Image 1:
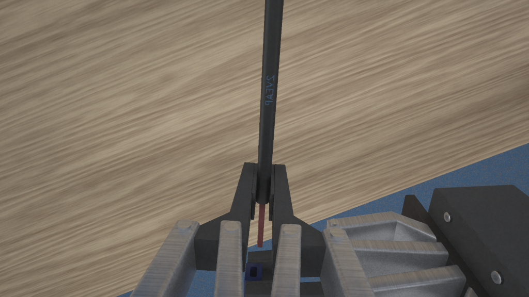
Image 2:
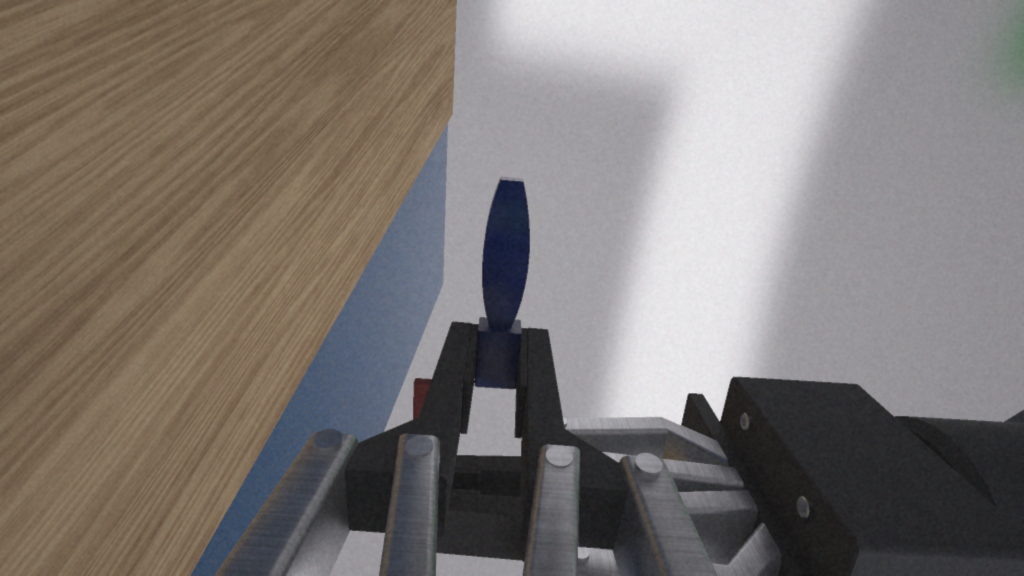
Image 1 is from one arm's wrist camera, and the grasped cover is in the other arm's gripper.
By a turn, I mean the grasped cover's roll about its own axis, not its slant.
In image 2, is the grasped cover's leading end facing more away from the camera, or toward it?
away
